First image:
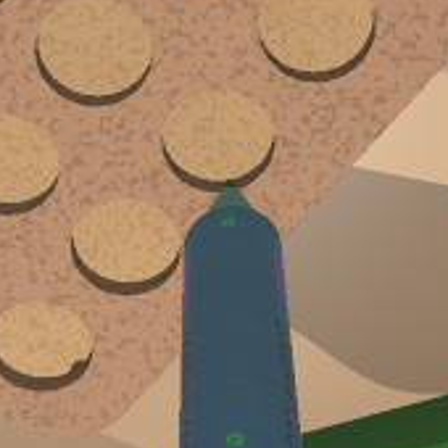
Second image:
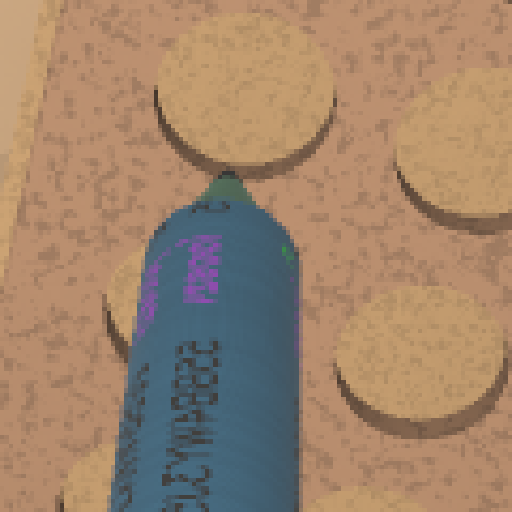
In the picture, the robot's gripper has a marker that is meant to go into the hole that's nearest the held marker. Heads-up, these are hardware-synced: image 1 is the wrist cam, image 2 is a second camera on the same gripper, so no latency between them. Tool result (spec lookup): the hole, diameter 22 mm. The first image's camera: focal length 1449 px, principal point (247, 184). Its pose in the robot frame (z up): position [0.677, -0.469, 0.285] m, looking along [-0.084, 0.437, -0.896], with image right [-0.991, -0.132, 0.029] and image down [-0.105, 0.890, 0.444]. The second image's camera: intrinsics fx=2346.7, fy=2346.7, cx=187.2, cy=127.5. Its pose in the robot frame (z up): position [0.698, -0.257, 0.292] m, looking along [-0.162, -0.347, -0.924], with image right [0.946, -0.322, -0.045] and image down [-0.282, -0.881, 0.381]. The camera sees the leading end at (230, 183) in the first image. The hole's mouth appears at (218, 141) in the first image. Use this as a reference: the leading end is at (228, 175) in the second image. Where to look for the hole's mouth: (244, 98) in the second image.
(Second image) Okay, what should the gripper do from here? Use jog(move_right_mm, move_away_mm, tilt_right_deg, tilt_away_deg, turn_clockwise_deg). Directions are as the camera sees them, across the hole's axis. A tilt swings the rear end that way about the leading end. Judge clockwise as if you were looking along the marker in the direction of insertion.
jog(1.3, -1.6, 0, 0, 0)

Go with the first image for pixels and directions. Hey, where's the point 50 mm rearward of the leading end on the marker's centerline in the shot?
(235, 332)

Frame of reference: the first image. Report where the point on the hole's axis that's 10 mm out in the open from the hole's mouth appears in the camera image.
(218, 164)

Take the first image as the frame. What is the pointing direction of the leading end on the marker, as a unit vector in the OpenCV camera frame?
[-0.03, -0.44, 0.90]

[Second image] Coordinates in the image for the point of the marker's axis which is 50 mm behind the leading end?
(213, 390)

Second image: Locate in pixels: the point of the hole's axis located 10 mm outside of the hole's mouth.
(242, 130)

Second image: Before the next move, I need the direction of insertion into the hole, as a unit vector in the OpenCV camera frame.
[0.05, -0.38, 0.92]

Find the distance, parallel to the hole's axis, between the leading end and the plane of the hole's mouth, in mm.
20 mm

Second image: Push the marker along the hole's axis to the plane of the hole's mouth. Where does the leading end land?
(233, 109)

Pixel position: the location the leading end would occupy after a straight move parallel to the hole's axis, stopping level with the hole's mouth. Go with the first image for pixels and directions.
(228, 138)
